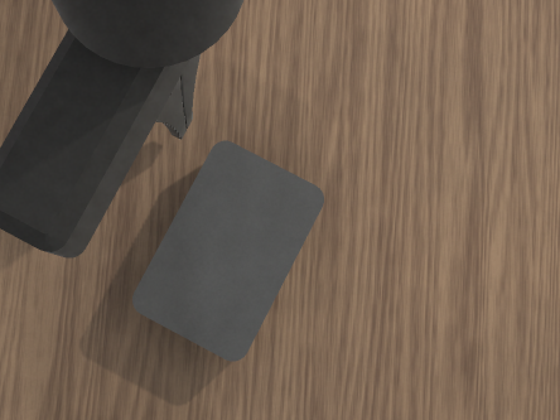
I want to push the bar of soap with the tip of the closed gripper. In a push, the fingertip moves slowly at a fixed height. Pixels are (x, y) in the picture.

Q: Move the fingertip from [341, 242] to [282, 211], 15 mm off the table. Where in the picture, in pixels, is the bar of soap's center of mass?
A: [228, 251]

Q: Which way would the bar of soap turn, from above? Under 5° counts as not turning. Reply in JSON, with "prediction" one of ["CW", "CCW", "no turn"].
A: {"prediction": "CCW"}
